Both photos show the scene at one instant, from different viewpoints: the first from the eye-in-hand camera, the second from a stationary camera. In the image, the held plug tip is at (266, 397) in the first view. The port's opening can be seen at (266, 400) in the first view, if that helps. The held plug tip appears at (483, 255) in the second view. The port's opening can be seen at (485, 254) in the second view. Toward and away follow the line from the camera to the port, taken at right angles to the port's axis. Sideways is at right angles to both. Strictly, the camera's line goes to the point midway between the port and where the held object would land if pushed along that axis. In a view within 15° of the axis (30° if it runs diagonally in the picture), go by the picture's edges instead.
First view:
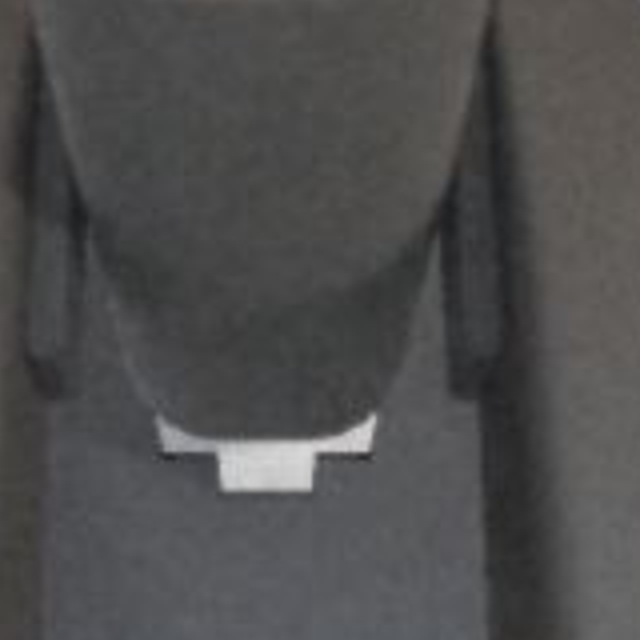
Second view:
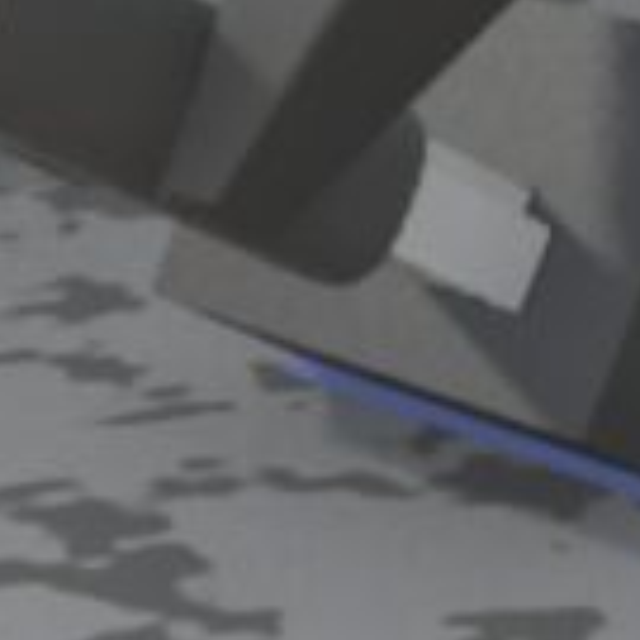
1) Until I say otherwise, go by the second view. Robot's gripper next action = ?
It's lined up and straight, so guide it straight in.
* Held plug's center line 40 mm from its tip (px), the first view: (261, 65)
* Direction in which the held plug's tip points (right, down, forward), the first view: [0.02, 0.40, 0.92]
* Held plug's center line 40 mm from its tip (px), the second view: (105, 72)
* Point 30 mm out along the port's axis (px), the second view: (209, 120)
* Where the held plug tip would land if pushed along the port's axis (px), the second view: (485, 256)
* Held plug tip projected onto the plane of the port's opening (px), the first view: (266, 398)

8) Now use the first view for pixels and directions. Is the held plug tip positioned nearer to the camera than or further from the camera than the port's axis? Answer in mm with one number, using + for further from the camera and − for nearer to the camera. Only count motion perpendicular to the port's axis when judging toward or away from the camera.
0
